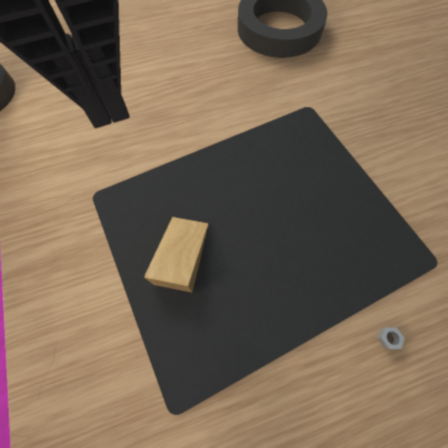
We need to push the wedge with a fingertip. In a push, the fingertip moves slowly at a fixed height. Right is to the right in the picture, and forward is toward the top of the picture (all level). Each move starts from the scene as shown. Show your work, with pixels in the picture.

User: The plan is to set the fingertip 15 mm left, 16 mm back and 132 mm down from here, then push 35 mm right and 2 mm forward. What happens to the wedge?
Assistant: Center of mass: (177, 259)
Path: (145, 235) to (183, 233)
Looking along the push, its line passes 25 mm left of the center of mass.
Pushing on the left turns it clockwise.
Answer: It slides, and turns clockwise by about 40° (seen from above).

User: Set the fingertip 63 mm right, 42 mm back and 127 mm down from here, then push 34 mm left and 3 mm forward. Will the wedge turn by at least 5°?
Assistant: Center of mass: (177, 259)
Path: (230, 261) to (191, 258)
The line of the push goes through the center of mass.
That leaves almost no lever to turn it.
Answer: No

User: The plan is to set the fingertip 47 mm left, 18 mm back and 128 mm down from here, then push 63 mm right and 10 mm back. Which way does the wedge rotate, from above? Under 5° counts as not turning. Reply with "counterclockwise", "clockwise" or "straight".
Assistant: Center of mass: (177, 259)
Path: (108, 236) to (177, 246)
Looking along the push, its line passes 11 mm left of the center of mass.
Pushing on the left turns it clockwise.
Answer: clockwise
